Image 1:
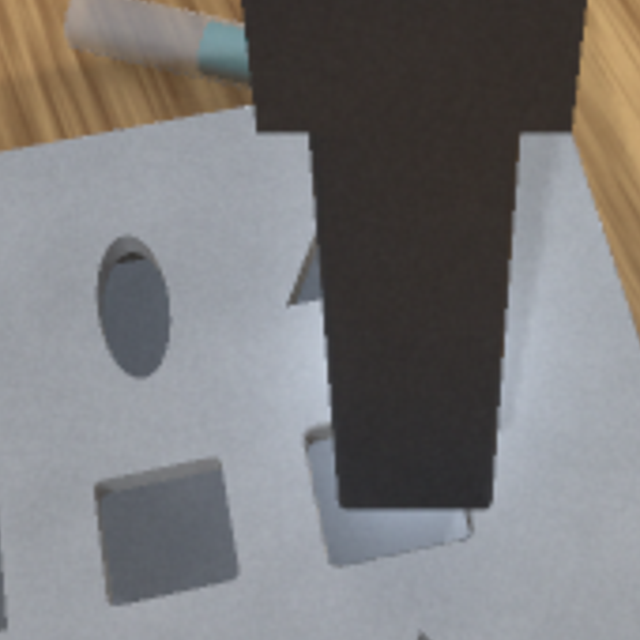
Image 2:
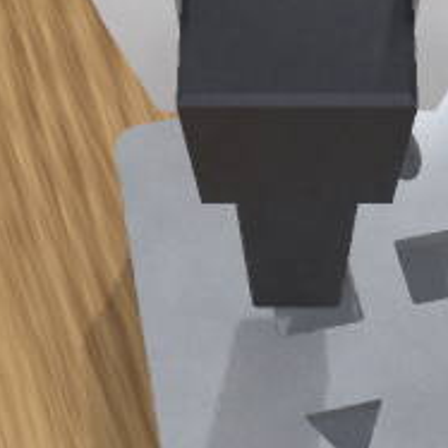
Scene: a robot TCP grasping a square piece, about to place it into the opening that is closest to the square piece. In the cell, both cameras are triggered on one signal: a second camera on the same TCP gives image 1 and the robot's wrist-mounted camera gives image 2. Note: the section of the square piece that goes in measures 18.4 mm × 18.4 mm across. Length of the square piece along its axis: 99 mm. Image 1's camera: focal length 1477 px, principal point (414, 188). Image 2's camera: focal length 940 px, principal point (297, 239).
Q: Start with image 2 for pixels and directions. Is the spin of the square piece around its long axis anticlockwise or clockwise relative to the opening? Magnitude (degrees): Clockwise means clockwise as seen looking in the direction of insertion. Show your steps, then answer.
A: Across its tip, its midline runs from (257, 266) to (335, 266)
Matched to the opening, that would run from (258, 274) to (334, 258)
So it's rolled about 13° clockwise
Answer: 13 degrees clockwise

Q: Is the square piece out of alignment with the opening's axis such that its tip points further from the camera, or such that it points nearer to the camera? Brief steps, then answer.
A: Tip at (296, 266)
50 mm back along its center line: (296, 172)
If it were straight, that would be at (296, 120)
The difference has a component of 48.7 px nearer to the camera
At about 5.05 px/mm, that's 48.7 / 5.05 = 9.6 mm
Its back end leans asin(9.6 / 50) = 11° that way, so its tip points further from the camera
Answer: further

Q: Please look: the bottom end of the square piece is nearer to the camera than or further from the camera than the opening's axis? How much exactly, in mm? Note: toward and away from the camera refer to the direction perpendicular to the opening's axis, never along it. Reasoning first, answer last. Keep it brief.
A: Image 2: tip at (296, 266), opening at (312, 290)
Image 1: tip at (415, 447), opening at (387, 481)
Let g be the gap along the axis, d the offset away from image 2's camera, and s the offset to the right in image 2
s ≈ -3.6 mm
In image 2 it looks 5.0 mm out along the axis: 0.45 g + 0.89 d + 0.02 s = 5.0
In image 1 it looks 3.9 mm out along the axis: 0.32 g - 0.94 d + 0.07 s = 3.9
Solving: g = 12.0 mm, d = -0.3 mm
Answer: 0.3 mm nearer

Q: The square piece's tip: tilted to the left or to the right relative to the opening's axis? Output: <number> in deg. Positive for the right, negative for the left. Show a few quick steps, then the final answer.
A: Tip at (296, 266)
50 mm back along its center line: (296, 172)
If it were straight, that would be at (296, 120)
The difference has a component of 1.5 px to the right
At about 6.19 px/mm, that's 1.5 / 6.19 = 0.2 mm
Its back end leans asin(0.2 / 50) = 0° that way
Answer: 0
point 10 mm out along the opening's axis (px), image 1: (386, 455)
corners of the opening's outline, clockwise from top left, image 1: (303, 430), (441, 401), (474, 534), (330, 566)
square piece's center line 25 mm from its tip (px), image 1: (414, 328)
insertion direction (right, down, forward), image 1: [0.00, 0.50, 0.87]
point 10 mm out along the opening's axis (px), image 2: (313, 269)
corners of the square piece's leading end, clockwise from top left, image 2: (258, 229), (334, 229), (335, 303), (256, 303)
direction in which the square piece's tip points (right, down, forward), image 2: [0.00, 0.32, 0.95]
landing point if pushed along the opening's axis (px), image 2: (296, 291)
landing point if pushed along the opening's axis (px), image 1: (415, 479)
